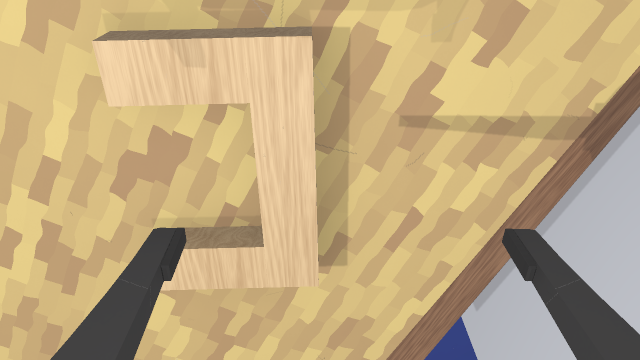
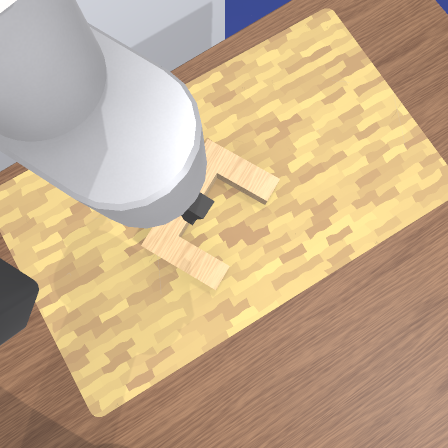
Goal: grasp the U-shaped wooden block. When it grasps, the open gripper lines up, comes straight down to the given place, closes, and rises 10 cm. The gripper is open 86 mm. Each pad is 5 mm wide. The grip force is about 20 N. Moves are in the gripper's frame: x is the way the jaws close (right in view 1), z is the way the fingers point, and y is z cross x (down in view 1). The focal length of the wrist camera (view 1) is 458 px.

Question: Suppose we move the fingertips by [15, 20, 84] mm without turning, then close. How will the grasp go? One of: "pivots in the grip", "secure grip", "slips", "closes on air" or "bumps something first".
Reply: bumps something first
